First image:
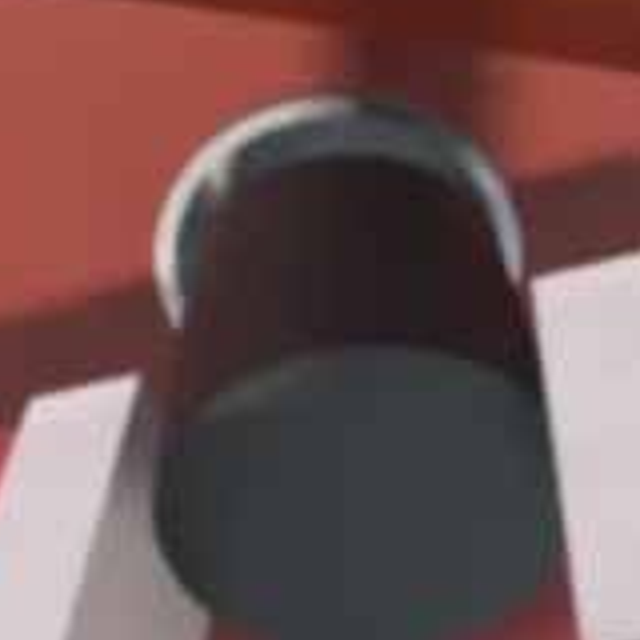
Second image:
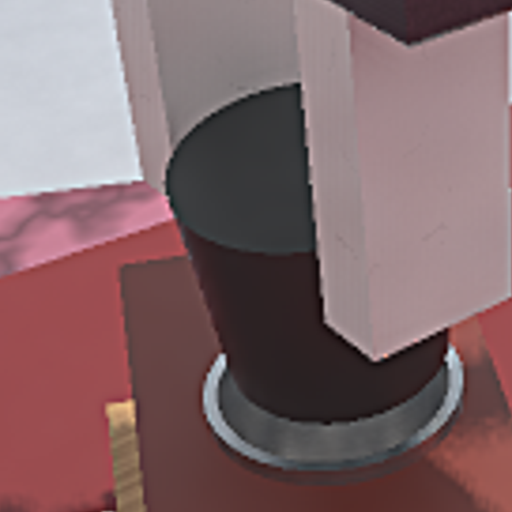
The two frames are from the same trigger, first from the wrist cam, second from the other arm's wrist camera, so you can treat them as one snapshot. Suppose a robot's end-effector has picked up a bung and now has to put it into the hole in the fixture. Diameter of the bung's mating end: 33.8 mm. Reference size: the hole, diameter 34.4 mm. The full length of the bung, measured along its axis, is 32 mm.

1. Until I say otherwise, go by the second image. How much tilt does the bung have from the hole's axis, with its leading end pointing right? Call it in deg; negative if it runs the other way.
3.0
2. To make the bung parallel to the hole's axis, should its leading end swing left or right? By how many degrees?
Left, 3.0°
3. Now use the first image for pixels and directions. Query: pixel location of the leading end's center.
(346, 294)
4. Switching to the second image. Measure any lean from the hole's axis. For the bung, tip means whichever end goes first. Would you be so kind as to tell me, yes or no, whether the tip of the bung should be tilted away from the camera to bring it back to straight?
No
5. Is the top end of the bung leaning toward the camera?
Yes
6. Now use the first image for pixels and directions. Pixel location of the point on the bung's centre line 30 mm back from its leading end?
(365, 502)
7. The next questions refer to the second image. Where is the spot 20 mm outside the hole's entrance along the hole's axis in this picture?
(318, 270)
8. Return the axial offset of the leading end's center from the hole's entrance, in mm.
7.5 mm
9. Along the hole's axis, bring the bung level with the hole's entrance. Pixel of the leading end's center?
(344, 384)
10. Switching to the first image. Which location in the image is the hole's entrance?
(337, 268)
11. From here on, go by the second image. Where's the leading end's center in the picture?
(339, 344)
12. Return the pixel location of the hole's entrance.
(333, 382)
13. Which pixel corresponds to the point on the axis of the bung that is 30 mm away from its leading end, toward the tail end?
(304, 173)
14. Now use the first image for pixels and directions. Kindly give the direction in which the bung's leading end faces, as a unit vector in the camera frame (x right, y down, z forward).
[-0.02, -0.66, 0.75]
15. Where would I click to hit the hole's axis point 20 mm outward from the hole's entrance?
(334, 377)
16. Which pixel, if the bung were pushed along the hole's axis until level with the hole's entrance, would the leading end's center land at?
(346, 256)
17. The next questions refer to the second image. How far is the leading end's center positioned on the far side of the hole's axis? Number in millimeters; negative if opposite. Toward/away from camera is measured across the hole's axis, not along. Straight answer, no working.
-0.6
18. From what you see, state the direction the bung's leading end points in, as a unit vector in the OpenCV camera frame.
[0.08, 0.64, 0.76]
